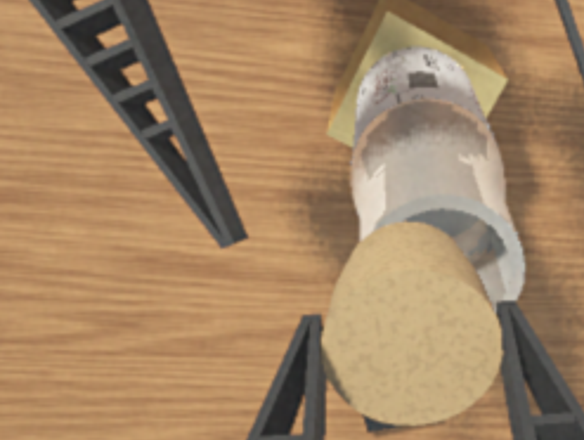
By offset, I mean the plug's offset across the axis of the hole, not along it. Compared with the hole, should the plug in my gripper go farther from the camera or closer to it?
It should go farther from the camera.
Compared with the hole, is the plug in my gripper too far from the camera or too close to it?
It's too close to the camera.
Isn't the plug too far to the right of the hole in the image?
No
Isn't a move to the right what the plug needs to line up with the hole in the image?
Yes
